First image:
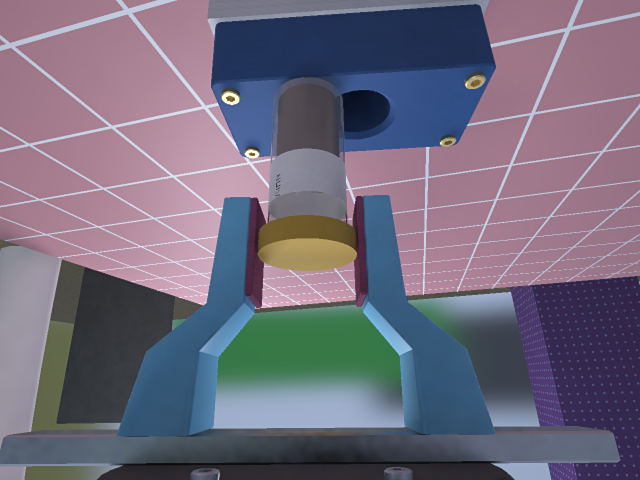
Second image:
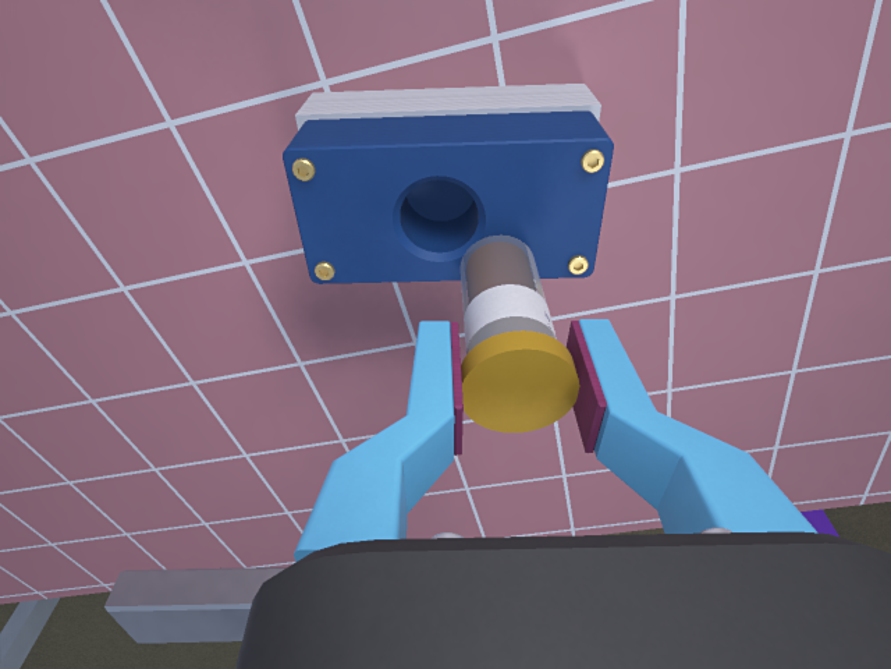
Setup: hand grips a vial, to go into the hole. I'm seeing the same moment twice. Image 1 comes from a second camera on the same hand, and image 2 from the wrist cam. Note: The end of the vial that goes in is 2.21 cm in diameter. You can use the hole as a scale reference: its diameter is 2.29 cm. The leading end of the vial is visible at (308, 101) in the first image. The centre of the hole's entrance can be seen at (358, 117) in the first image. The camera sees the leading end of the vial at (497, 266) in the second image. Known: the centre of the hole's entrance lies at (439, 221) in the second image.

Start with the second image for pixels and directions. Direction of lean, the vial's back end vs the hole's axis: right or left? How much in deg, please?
Right, 1.6°
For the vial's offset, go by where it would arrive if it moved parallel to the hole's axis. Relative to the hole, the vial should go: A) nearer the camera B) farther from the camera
A
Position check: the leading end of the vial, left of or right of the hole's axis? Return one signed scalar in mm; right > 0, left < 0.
16.3
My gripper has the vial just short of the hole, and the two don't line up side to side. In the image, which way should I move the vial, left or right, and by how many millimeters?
Left, 16.3 mm
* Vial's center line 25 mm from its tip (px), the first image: (307, 169)
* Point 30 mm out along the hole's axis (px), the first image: (364, 193)
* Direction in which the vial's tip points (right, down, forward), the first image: [-0.01, -0.93, 0.37]
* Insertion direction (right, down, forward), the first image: [-0.04, -0.94, 0.35]
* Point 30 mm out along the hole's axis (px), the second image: (436, 277)
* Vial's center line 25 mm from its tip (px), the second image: (506, 318)
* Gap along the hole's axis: 3.3 mm
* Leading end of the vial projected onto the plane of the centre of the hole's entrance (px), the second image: (496, 260)
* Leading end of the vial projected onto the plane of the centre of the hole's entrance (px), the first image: (307, 93)
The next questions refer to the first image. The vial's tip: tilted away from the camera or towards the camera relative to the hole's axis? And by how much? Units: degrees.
Away, 1.4°
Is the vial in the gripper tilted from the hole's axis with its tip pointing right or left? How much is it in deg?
Right, 1.6°
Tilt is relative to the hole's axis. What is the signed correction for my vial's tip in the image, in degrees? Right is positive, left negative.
-1.6°
